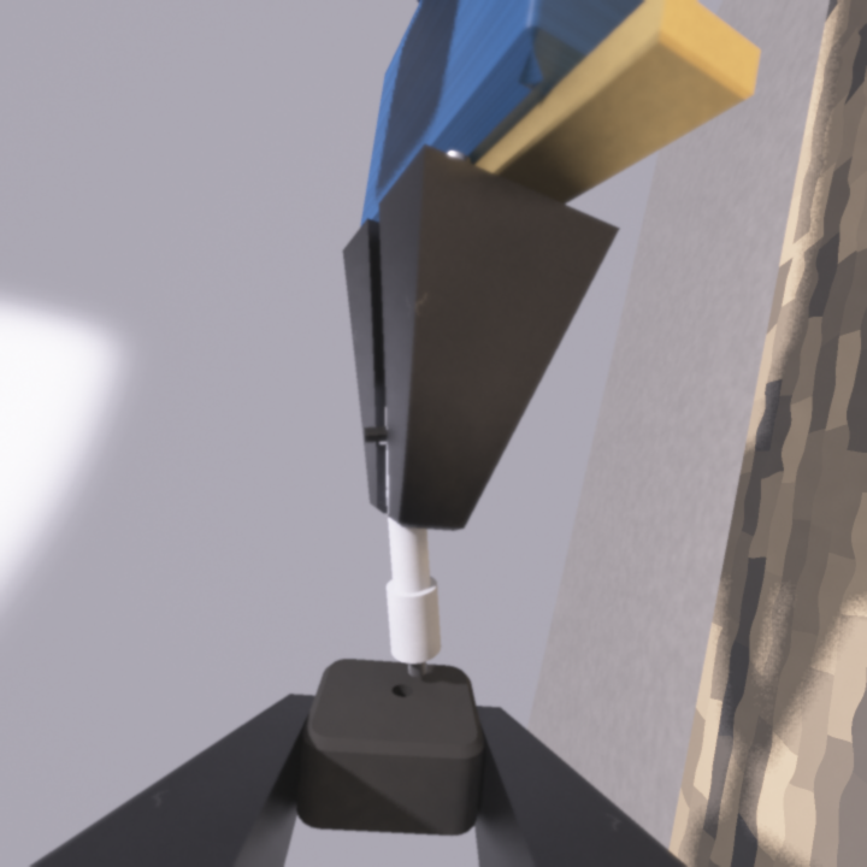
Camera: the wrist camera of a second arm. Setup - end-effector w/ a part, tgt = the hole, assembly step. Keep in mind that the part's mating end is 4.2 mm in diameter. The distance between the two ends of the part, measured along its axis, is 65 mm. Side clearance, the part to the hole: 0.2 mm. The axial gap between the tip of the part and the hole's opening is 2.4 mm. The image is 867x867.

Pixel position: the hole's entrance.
(402, 690)
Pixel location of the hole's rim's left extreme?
(391, 689)
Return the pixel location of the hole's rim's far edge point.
(403, 684)
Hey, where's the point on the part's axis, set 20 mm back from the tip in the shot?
(412, 588)
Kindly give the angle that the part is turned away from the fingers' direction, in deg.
15
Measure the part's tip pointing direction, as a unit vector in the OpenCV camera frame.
[0.06, 0.99, 0.13]
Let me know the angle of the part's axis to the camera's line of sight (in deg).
56
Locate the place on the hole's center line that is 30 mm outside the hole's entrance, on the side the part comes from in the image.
(414, 555)
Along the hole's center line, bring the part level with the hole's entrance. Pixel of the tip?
(416, 681)
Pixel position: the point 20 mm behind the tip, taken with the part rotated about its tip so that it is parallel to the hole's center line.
(425, 584)
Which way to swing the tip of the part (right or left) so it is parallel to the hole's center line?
left
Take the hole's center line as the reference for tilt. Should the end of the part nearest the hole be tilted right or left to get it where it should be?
left
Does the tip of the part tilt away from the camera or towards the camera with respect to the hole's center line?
away
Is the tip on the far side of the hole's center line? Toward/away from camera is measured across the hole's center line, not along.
yes
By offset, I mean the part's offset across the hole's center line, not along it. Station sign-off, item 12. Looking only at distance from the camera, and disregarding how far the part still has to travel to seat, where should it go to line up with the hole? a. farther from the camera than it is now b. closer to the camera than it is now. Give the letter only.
b
